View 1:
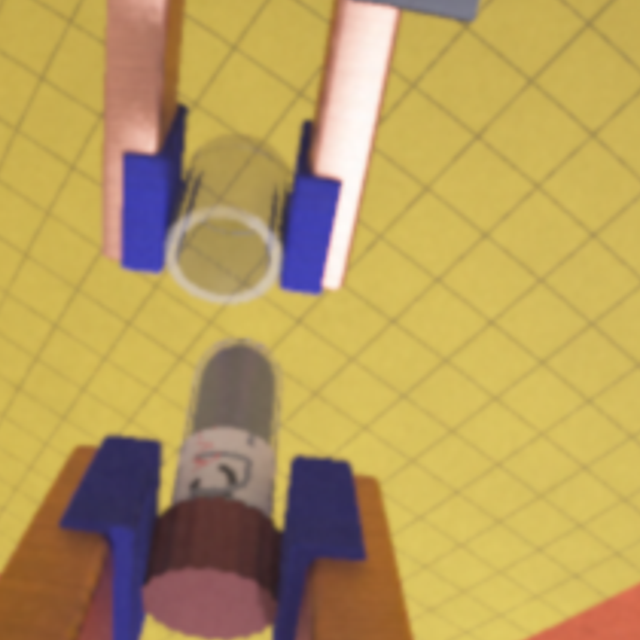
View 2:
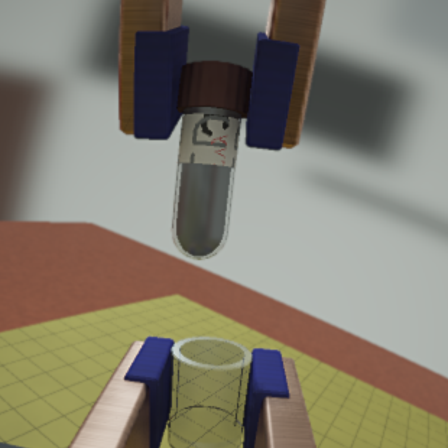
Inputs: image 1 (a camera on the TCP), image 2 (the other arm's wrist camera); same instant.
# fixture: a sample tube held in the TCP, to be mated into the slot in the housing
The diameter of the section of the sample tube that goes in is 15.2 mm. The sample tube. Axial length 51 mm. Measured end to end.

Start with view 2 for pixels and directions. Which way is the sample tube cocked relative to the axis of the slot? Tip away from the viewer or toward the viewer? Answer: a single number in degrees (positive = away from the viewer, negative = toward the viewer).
0.0
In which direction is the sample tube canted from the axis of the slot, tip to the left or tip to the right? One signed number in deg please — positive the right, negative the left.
0.4
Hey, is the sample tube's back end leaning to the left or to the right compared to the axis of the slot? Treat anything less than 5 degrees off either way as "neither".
neither
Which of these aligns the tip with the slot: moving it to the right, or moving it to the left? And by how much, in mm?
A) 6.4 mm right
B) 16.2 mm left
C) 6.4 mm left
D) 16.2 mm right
A
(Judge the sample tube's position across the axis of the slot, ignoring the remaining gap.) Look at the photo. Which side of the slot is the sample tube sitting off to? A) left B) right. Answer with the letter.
A
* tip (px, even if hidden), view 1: [242, 352]
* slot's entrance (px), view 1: [222, 257]
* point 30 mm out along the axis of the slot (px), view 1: [202, 360]
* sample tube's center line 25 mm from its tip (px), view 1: [227, 461]
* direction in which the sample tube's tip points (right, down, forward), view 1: [0.06, -0.73, 0.68]
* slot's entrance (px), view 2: [212, 351]
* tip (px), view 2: [197, 258]
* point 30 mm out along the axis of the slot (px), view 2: [222, 247]
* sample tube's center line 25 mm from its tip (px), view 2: [206, 166]
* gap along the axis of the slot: 26.0 mm
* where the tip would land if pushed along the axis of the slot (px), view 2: [190, 347]
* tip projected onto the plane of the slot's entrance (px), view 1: [255, 265]
